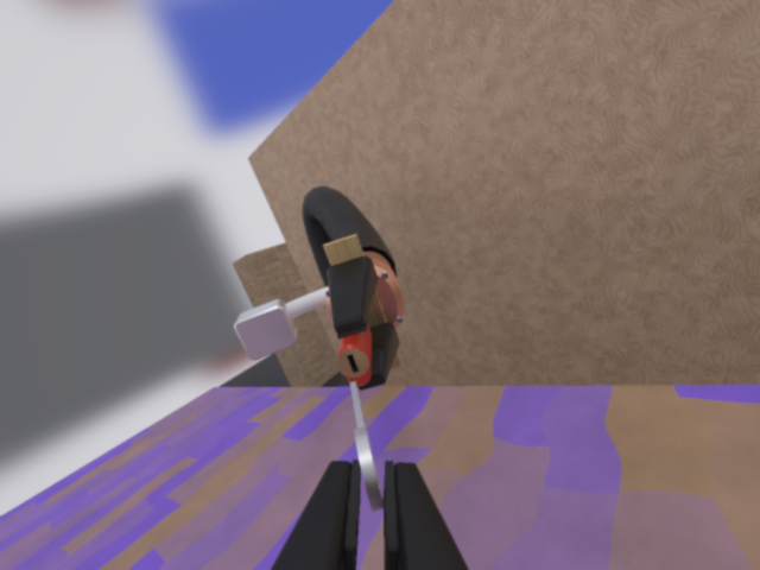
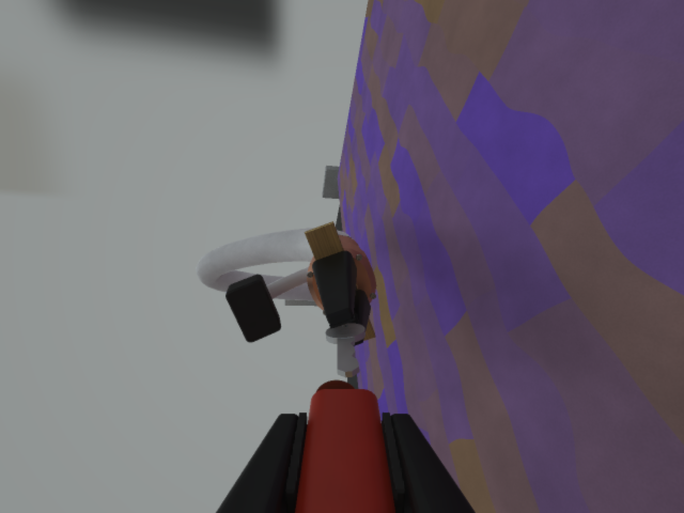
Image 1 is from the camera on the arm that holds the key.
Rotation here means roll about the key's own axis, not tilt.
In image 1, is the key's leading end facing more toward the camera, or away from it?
Away
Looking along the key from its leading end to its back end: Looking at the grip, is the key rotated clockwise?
Yes
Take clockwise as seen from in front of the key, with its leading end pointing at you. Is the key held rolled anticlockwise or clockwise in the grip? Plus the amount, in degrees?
14° clockwise
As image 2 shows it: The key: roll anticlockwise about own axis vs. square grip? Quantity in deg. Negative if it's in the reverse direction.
-14
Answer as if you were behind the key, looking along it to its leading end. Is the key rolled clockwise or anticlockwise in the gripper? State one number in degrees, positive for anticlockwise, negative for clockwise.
14
